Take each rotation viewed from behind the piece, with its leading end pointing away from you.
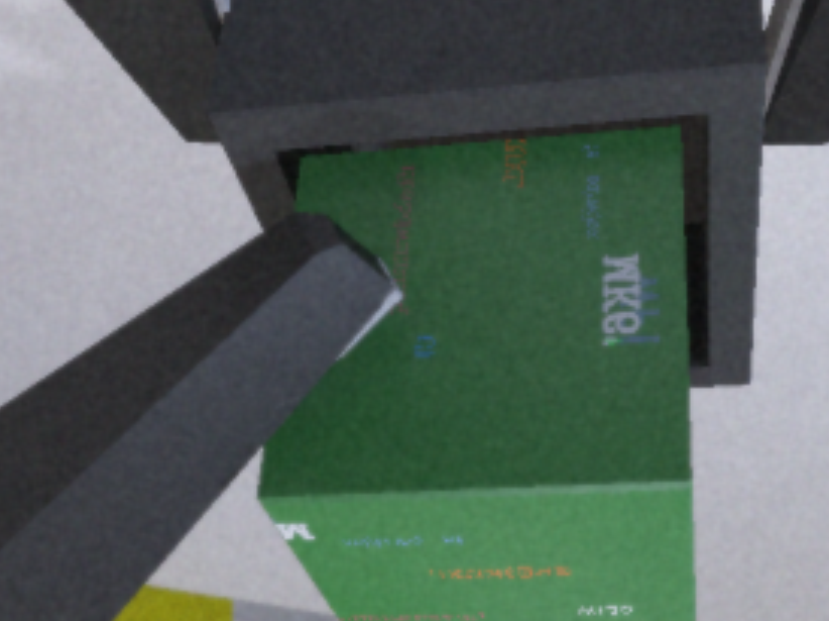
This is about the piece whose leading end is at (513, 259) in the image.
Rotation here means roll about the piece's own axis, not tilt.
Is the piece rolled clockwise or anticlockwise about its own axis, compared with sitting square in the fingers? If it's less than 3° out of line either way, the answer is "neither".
Clockwise

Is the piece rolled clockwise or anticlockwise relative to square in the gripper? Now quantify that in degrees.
26.2° clockwise
